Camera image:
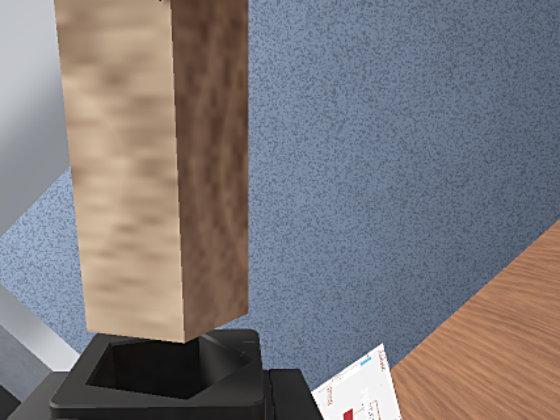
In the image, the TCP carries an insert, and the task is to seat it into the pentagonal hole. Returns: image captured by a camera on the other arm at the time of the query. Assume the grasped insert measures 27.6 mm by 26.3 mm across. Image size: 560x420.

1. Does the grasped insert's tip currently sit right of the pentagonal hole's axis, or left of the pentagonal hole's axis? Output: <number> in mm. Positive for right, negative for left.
0

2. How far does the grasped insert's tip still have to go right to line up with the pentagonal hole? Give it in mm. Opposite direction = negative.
0

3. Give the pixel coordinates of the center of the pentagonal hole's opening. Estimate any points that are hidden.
(167, 360)

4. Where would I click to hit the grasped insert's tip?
(166, 313)

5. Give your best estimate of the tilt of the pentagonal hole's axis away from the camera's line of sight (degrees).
66

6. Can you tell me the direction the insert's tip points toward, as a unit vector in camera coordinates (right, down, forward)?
[0.01, 0.95, 0.31]

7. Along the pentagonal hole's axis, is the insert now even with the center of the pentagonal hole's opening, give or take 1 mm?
No

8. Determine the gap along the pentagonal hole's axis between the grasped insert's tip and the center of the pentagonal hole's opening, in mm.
9

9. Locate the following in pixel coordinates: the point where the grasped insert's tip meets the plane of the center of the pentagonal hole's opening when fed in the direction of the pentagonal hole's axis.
(169, 360)

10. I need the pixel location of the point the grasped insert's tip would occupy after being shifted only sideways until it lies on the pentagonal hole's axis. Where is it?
(165, 313)

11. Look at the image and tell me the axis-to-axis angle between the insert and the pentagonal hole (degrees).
1
